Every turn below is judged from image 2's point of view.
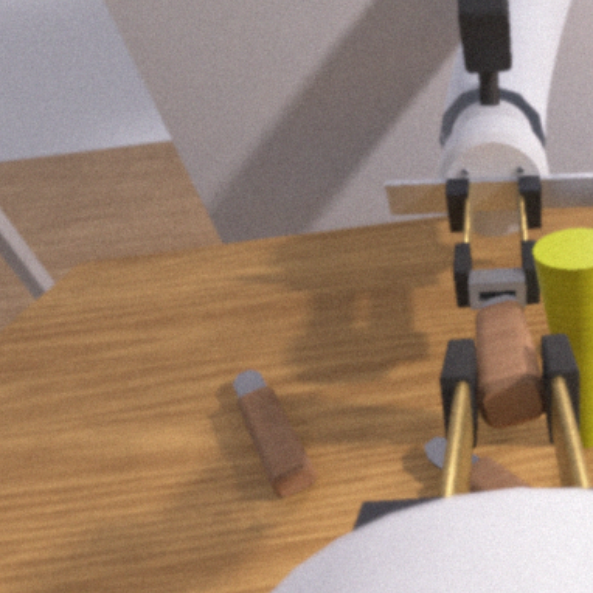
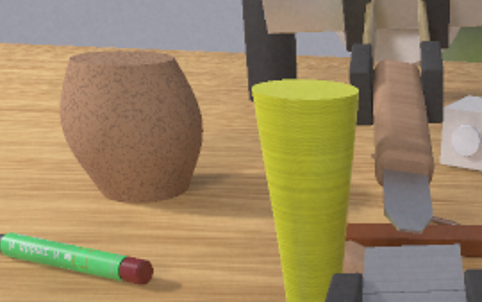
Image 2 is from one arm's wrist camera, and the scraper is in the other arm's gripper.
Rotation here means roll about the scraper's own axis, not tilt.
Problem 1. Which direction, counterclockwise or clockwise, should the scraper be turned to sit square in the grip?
Counterclockwise
